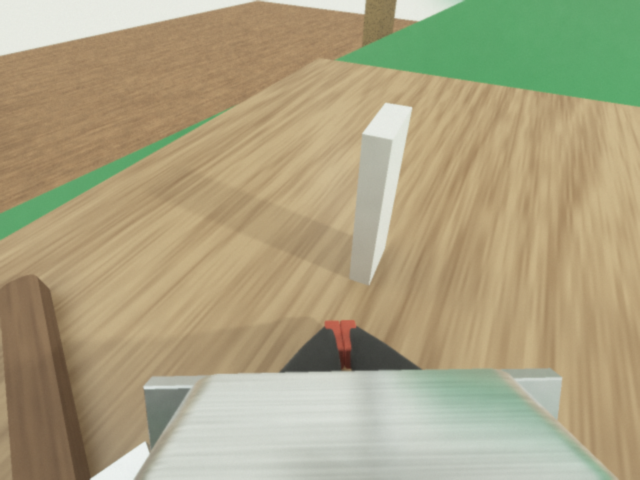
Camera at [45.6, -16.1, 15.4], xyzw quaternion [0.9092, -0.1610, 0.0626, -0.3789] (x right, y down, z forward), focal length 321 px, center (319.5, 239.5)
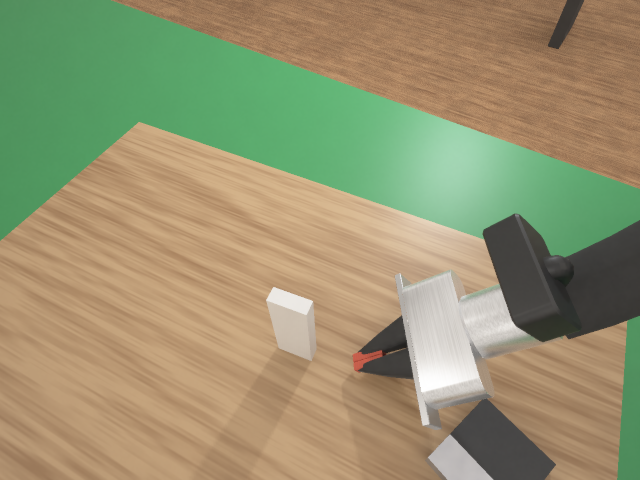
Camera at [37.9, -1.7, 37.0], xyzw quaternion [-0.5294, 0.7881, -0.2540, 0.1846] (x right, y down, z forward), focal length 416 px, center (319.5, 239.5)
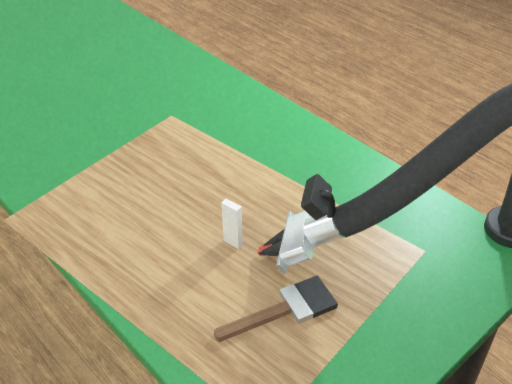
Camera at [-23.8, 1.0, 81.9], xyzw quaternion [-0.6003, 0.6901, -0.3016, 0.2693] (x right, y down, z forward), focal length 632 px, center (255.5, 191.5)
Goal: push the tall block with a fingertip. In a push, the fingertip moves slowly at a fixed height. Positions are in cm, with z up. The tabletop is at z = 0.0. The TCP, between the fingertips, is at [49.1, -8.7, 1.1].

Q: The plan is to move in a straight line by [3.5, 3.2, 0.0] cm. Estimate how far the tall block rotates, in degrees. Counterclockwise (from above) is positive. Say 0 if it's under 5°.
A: 15

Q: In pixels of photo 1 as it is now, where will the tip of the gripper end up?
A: [373, 263]
